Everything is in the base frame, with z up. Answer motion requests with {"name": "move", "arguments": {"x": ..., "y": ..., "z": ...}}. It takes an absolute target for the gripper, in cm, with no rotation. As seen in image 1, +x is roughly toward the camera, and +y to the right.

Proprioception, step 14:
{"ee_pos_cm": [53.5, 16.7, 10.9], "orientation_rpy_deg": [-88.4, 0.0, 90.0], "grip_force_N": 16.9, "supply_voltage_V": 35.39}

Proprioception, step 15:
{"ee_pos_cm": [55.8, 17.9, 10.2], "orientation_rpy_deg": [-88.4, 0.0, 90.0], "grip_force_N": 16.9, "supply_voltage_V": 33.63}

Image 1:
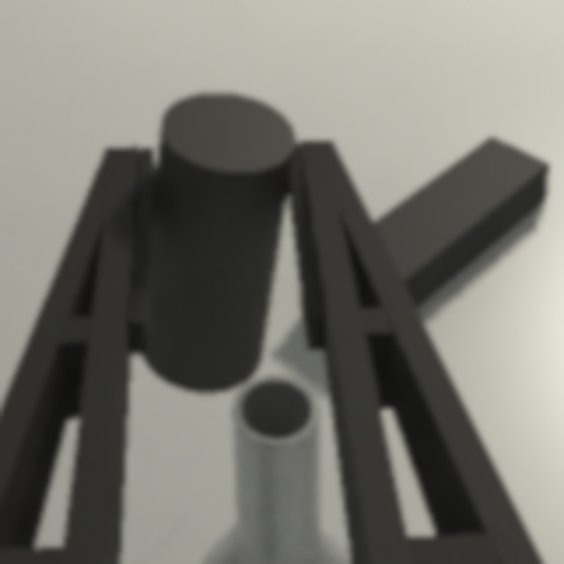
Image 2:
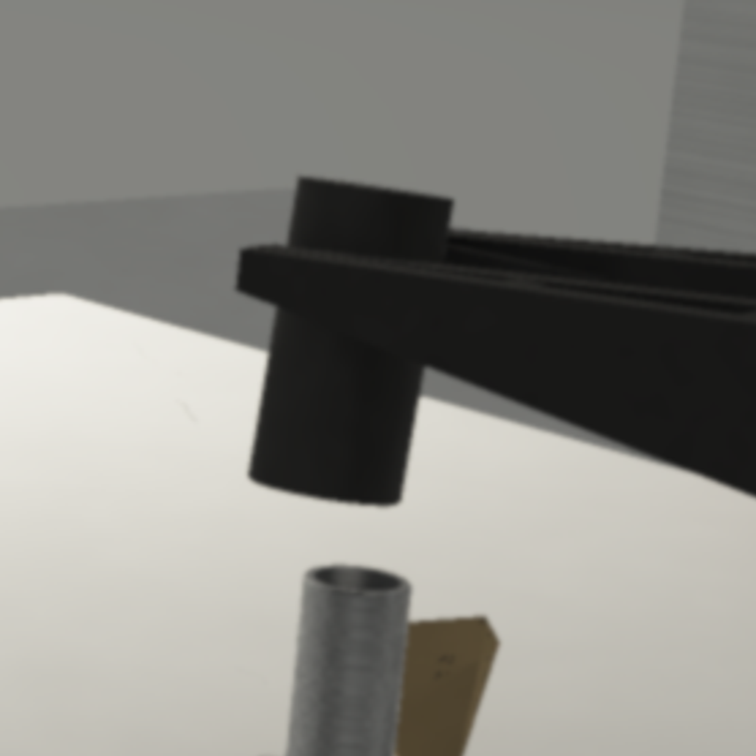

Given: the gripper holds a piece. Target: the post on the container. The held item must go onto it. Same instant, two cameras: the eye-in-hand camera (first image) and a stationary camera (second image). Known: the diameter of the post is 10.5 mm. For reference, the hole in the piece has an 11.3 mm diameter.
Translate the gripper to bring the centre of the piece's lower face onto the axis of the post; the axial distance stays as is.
{"name": "move", "arguments": {"x": 55.8, "y": 18.8, "z": 10.2}}
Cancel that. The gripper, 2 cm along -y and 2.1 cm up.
{"name": "move", "arguments": {"x": 55.8, "y": 15.9, "z": 12.3}}
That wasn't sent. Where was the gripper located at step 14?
[53.5, 16.7, 10.9]
